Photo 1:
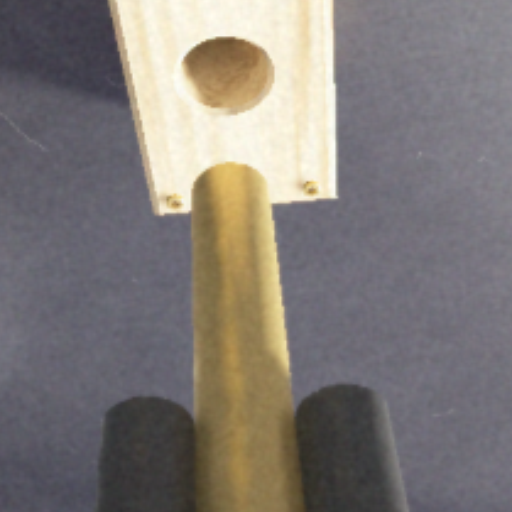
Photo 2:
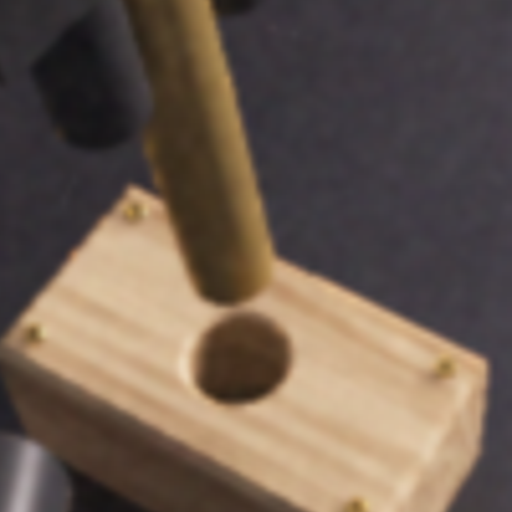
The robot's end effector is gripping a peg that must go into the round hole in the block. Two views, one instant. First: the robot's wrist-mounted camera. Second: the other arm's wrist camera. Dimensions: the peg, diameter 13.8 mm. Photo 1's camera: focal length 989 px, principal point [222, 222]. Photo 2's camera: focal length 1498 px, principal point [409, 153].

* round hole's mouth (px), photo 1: [224, 77]
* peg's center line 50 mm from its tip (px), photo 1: [243, 413]
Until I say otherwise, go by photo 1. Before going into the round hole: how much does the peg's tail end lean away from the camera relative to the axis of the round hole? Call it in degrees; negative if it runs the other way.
-6
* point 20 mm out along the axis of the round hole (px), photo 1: [228, 145]
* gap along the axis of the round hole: 29.3 mm
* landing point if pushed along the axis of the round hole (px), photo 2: [246, 365]
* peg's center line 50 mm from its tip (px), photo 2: [168, 53]
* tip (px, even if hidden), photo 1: [229, 189]
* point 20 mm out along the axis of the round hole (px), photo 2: [227, 297]
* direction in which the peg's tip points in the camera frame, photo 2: [0.08, 0.65, 0.76]
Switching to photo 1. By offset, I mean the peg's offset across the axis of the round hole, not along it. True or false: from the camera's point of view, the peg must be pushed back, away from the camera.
False
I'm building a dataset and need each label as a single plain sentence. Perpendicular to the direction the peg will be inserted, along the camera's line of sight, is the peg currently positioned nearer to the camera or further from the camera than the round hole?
It is positioned further from the camera.
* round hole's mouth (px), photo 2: [237, 358]
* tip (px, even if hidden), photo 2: [232, 274]
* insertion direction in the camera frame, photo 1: [-0.04, -0.72, 0.69]
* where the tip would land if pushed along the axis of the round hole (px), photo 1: [223, 86]
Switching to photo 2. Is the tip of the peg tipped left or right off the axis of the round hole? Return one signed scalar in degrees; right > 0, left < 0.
4
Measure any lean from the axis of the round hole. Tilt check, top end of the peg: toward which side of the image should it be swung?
Right
